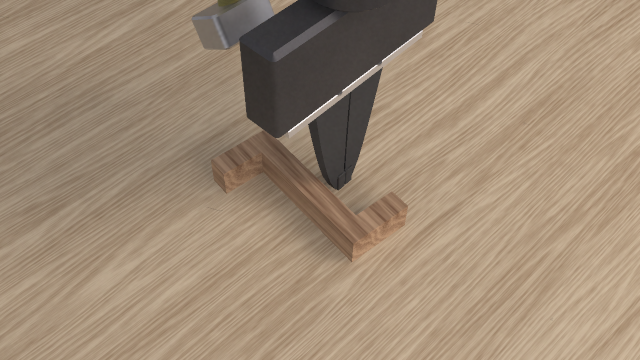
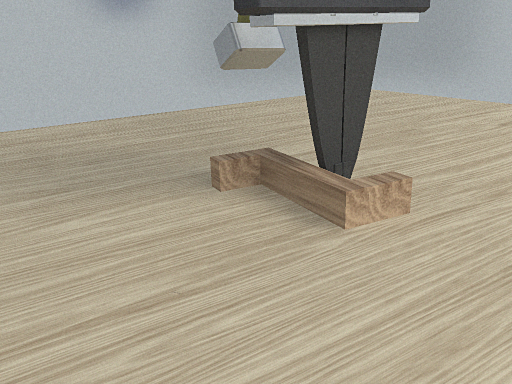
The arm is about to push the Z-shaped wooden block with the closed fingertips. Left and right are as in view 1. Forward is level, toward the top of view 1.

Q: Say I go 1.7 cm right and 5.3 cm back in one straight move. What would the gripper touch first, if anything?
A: The Z-shaped wooden block
